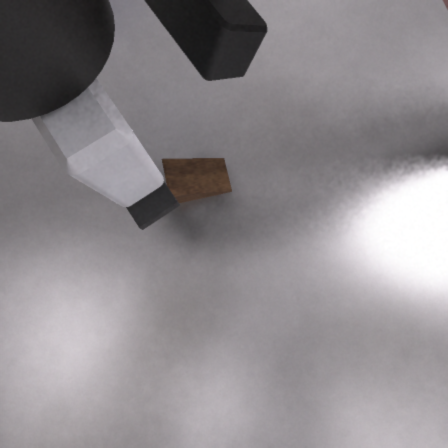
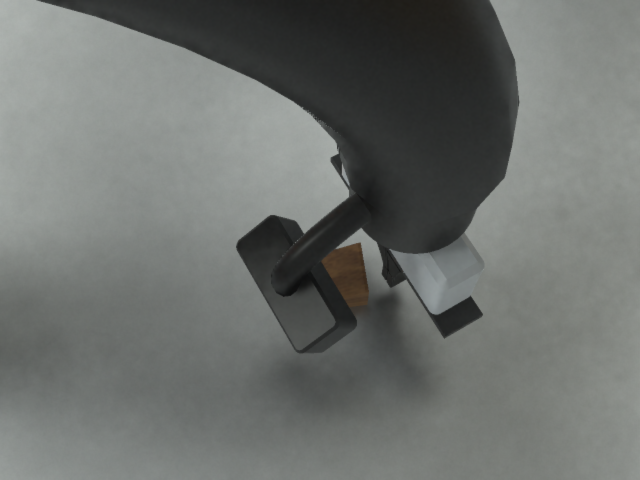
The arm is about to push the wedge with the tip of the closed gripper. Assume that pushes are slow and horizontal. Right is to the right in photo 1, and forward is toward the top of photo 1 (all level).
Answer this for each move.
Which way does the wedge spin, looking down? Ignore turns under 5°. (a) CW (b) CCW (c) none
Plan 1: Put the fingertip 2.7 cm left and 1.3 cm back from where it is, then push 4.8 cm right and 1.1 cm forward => c
